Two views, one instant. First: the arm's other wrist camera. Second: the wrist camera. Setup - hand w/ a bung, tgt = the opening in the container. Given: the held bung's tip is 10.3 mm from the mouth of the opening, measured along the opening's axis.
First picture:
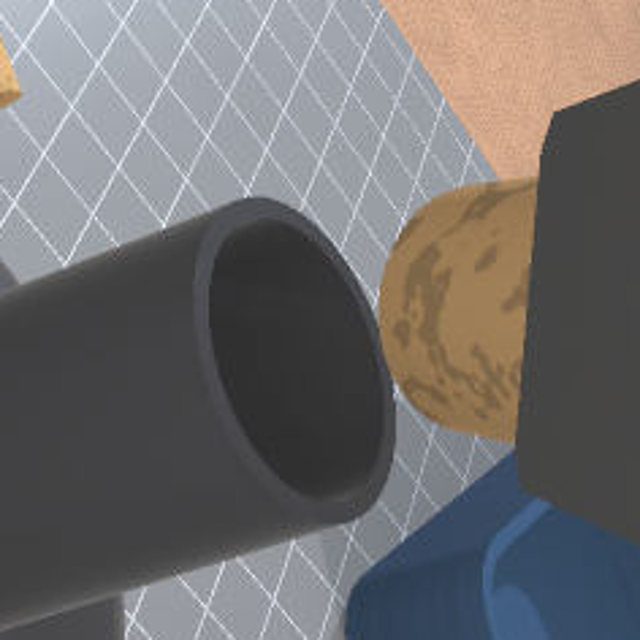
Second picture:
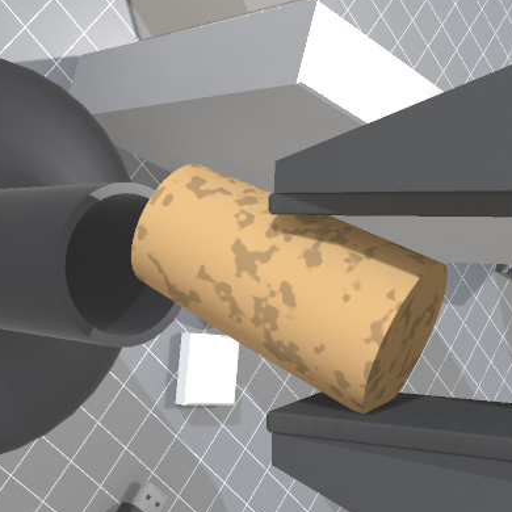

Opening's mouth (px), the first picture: (301, 357)
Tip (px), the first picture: (481, 308)
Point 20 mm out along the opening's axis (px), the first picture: (581, 259)
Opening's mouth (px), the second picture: (127, 264)
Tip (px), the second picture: (173, 224)
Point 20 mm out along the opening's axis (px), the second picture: (229, 269)
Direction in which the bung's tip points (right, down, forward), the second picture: [-0.83, -0.40, 0.39]
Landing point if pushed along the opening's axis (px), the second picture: (124, 224)
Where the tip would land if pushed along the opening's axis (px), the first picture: (345, 355)
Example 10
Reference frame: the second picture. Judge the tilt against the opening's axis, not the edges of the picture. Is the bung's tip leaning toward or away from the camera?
It's leaning toward the camera.
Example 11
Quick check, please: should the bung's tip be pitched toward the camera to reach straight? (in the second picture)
No
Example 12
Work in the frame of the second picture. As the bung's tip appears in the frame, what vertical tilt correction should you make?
Tip tilted down
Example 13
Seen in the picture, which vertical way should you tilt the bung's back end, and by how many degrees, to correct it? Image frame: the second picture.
Up, 23°
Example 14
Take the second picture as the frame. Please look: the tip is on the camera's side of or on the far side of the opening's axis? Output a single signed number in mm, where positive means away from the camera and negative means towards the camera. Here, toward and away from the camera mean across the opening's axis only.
-0.7
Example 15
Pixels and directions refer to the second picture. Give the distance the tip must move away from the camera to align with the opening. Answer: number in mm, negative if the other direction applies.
0.7
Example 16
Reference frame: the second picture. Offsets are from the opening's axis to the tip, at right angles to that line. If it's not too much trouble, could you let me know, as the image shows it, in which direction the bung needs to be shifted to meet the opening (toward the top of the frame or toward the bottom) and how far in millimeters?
Toward the bottom of the frame, 5.2 mm
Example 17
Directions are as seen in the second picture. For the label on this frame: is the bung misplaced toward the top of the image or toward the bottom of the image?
Top
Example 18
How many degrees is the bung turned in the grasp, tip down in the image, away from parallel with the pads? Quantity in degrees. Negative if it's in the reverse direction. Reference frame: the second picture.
-23
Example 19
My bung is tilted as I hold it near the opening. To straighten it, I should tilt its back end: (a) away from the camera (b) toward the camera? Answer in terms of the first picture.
a
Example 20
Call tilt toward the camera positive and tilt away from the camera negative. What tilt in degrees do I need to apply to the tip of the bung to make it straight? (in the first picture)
+29°
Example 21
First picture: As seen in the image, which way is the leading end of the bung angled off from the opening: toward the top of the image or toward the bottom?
top
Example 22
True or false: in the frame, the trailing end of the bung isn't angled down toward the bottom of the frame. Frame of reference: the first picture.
False
